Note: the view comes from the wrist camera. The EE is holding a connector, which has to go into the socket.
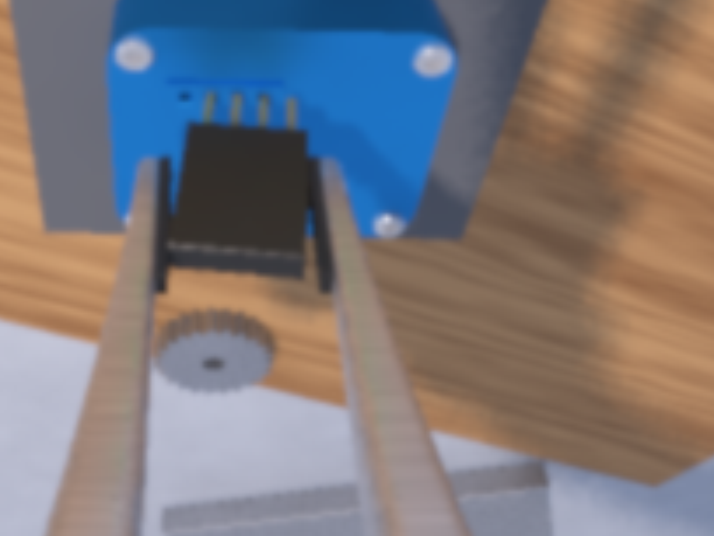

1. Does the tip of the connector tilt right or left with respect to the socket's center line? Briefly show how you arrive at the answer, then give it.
Tip at (250, 98)
30 mm back along its center line: (239, 222)
If it were straight, that would be at (259, 223)
The difference has a component of 19.4 px left
At about 6.2 px/mm, that's 19.4 / 6.2 = 3.1 mm
Its tail end leans asin(3.1 / 30) = 6° that way, so its tip points right
Answer: right

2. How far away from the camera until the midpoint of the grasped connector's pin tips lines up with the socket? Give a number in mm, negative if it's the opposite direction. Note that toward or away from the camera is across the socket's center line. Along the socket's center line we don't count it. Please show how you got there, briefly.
Tip at (250, 98), socket at (224, 98)
Gap along the axis ≈ 1.9 mm
Pushed straight in, it lands at (250, 91)
Its miss has a component of 5.8 px toward the camera
Scale that way ≈ 3.9 px/mm
Offset = 5.8 / 3.9 = 1.5 mm
Answer: +1.5

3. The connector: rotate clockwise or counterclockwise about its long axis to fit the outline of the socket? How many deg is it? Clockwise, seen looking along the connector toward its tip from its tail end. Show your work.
Across its tip, its midline runs from (206, 95) to (295, 101)
Matched to the socket, that would run from (206, 94) to (295, 102)
So it's rolled about 1° counterclockwise
Answer: clockwise, 1°
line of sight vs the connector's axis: 42°
